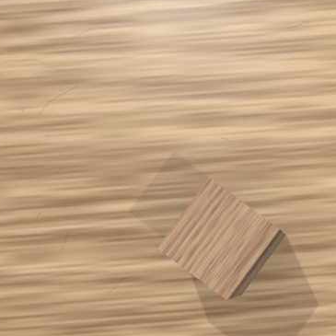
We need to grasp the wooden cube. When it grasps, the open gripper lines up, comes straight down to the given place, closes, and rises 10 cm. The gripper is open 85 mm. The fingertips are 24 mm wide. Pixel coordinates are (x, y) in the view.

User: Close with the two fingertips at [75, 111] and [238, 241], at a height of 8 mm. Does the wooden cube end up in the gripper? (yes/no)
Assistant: no
